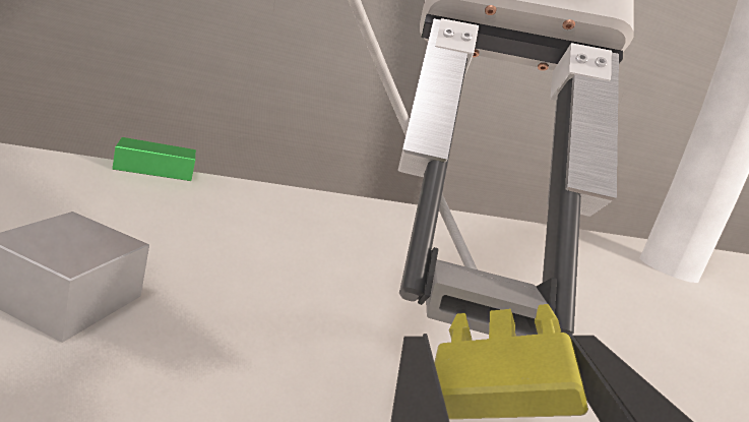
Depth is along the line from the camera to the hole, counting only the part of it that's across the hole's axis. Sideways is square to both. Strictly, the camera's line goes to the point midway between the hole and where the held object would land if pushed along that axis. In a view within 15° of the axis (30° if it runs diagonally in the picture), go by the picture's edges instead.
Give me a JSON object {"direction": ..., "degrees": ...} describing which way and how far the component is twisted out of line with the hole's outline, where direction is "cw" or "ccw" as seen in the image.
{"direction": "ccw", "degrees": 28}

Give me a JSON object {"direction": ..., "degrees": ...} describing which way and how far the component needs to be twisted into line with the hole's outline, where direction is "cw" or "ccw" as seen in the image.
{"direction": "cw", "degrees": 28}

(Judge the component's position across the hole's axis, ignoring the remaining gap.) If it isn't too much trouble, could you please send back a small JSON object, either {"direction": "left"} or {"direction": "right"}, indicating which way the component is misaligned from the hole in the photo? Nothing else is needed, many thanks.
{"direction": "right"}

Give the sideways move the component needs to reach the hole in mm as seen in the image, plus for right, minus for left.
-3.7 mm

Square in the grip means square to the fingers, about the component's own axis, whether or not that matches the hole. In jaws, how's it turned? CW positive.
-16°

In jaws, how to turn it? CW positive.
+16°

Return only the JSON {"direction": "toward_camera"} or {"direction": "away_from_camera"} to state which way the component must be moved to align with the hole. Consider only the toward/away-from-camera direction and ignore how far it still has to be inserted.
{"direction": "away_from_camera"}

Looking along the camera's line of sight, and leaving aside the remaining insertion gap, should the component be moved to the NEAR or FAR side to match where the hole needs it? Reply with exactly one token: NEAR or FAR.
FAR

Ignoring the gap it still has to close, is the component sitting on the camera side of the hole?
Yes

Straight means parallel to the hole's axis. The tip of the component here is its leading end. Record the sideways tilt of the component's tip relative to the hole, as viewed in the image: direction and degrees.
Right, 11°
